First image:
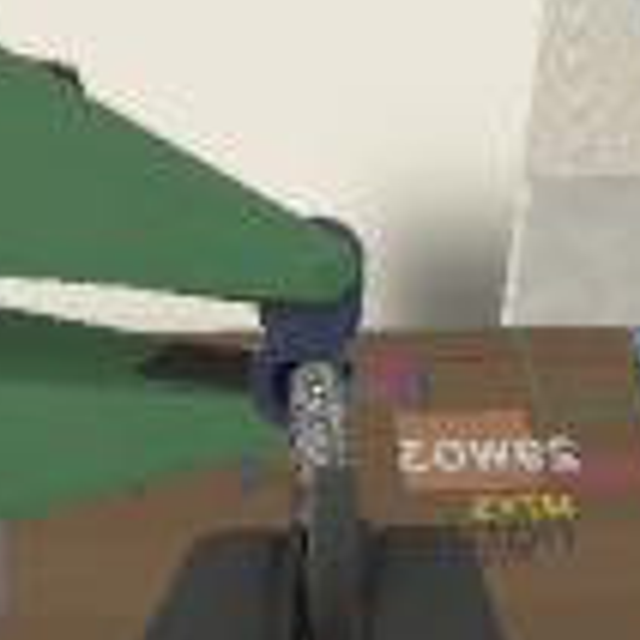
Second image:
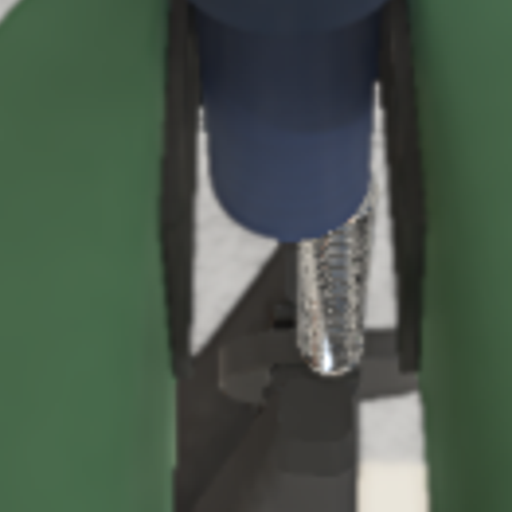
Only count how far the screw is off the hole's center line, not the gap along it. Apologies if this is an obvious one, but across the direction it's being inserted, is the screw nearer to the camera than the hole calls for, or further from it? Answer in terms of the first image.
nearer
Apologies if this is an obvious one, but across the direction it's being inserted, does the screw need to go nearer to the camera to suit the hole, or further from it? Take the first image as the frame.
further
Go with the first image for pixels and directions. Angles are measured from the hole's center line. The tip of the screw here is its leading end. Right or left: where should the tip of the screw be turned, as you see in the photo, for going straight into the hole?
right
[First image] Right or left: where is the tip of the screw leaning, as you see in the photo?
left
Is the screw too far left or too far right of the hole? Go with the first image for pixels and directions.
right
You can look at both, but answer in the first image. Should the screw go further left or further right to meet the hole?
left
